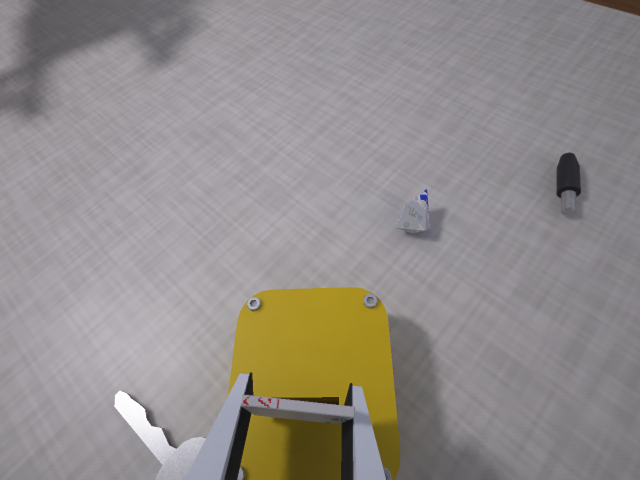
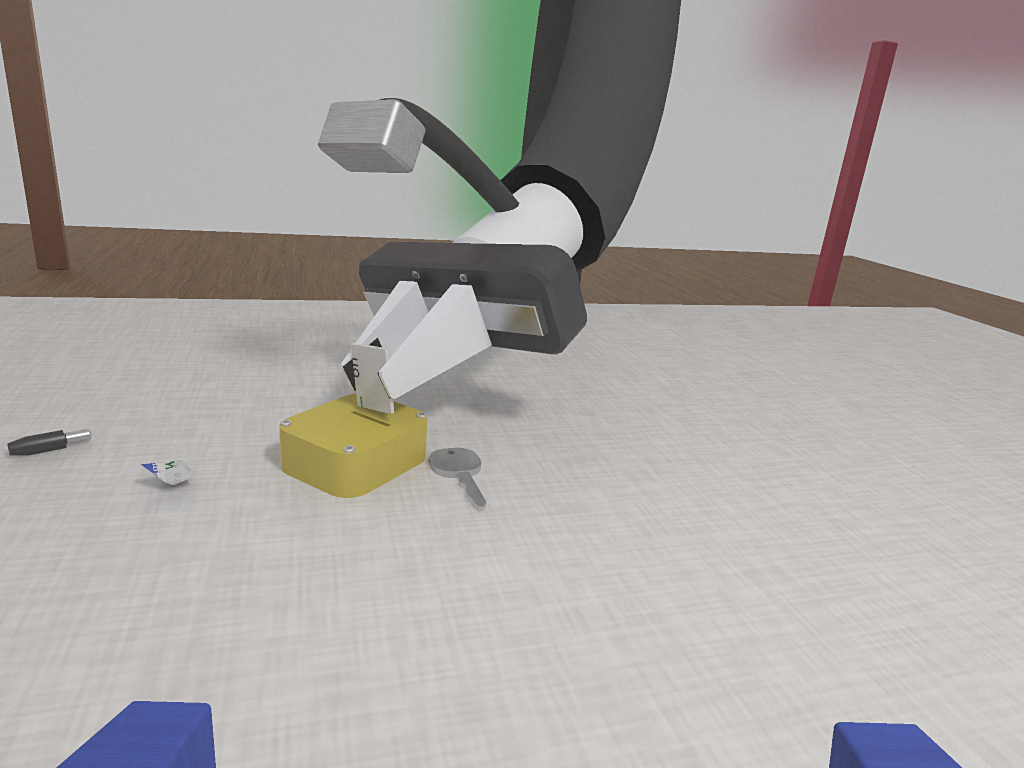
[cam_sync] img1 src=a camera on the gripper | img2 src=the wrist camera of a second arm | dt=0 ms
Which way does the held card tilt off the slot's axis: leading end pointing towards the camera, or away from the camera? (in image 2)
Towards
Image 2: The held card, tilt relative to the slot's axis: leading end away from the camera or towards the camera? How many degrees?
Towards, 6°
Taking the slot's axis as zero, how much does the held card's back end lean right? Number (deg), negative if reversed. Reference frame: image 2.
-6
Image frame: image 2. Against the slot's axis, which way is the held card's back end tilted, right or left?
Left
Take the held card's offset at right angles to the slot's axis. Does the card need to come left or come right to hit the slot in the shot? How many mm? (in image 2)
Left, 2.6 mm
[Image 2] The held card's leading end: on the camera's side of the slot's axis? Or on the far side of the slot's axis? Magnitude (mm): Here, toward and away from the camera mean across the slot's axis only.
Far side, 3.0 mm
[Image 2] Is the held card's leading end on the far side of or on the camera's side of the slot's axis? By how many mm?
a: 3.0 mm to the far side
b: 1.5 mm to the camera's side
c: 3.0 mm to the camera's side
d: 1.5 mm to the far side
a
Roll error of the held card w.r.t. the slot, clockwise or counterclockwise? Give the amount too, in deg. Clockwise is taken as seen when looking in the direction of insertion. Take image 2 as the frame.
Clockwise, 5°
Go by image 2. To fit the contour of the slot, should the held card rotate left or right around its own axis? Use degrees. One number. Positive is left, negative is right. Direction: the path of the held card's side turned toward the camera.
-5
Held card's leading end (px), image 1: [296, 415]
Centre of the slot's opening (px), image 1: [298, 401]
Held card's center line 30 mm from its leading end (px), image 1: [297, 406]
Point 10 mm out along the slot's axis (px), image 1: [293, 398]
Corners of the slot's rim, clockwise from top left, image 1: [259, 397], [338, 397], [339, 406], [258, 406]
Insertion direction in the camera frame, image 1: [0.09, 0.50, 0.86]
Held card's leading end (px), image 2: [375, 409]
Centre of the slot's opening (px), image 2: [370, 418]
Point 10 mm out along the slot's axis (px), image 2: [370, 399]
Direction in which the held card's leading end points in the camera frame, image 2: [0.04, 0.96, 0.28]
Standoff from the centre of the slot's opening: 3.5 mm
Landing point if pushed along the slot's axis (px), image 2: [375, 416]
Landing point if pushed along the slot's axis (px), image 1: [298, 416]
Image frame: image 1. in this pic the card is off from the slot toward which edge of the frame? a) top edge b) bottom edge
b
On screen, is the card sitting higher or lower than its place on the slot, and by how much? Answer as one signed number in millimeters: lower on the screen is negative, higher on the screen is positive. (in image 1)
-4.0 mm
